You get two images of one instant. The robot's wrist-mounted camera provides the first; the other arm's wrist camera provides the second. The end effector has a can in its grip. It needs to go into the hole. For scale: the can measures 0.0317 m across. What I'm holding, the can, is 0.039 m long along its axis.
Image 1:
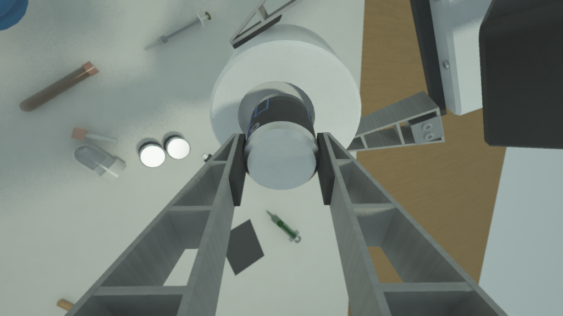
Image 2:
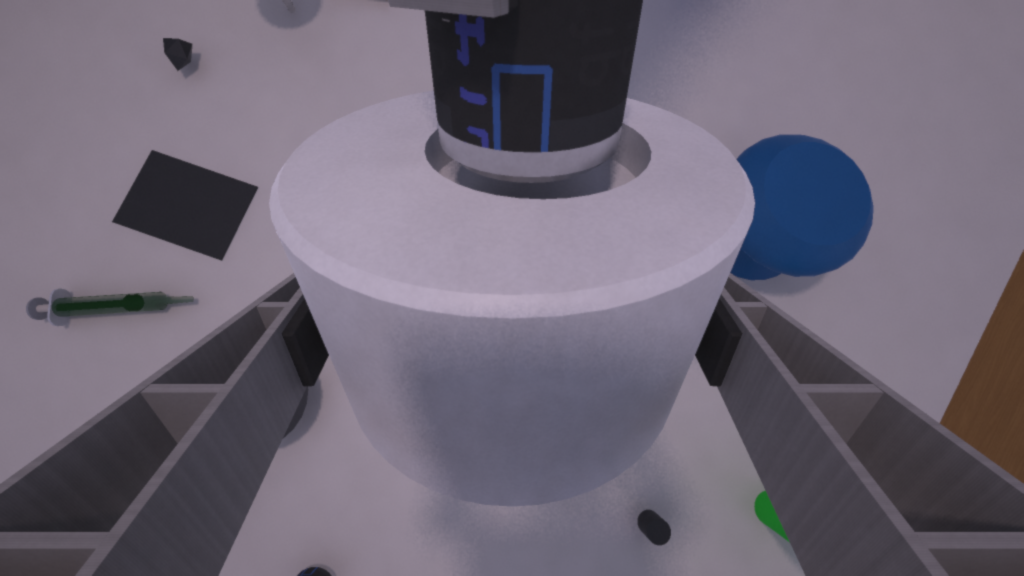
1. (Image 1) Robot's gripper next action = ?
It's lined up and straight, so guide it straight in.

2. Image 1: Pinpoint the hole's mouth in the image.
(276, 119)

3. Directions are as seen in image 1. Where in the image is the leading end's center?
(281, 119)

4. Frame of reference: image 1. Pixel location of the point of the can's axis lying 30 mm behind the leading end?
(281, 152)

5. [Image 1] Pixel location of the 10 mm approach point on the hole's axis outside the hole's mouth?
(276, 128)

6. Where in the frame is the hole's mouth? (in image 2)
(537, 143)

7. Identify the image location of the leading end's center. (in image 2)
(528, 146)

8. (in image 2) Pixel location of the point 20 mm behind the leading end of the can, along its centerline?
(532, 18)

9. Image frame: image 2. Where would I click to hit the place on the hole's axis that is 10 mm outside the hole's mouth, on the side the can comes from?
(539, 86)

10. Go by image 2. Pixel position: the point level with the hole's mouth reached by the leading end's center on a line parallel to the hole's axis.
(528, 147)

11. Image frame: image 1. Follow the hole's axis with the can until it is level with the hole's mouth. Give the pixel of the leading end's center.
(281, 119)
